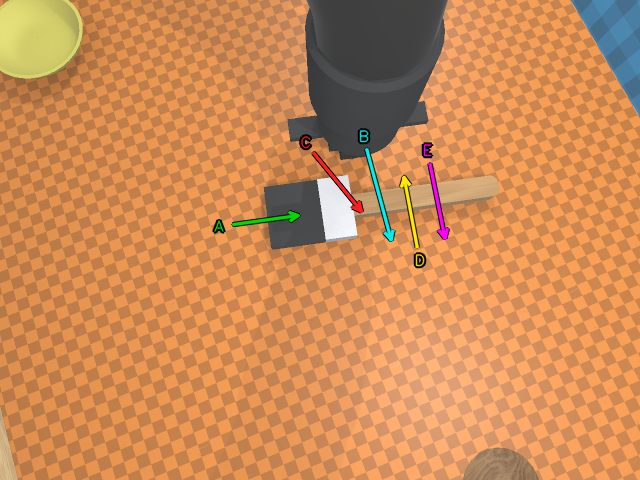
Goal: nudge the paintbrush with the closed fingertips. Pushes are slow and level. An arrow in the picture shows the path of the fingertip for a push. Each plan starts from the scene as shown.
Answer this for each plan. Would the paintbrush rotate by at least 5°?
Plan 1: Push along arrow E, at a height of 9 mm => Yes.
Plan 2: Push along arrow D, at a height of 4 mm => Yes.
